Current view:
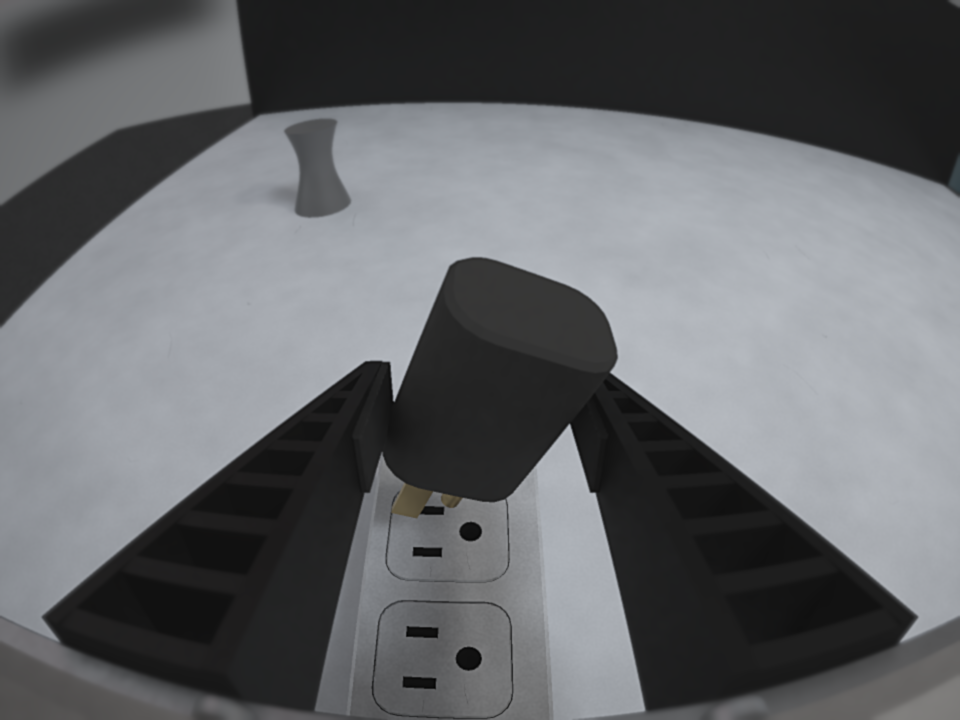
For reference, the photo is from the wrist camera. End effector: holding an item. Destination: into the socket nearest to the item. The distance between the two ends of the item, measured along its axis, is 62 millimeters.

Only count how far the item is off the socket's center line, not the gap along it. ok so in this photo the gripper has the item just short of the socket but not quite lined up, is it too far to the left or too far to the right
too far to the left
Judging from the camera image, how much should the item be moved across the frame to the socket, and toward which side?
4.3 mm toward the right
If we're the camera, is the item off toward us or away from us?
away from us
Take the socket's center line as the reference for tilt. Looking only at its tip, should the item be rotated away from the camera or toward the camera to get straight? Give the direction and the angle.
Toward the camera, 5°
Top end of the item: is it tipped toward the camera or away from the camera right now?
toward
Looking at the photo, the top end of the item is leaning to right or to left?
right
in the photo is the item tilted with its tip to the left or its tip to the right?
left
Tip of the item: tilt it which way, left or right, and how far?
21° to the right
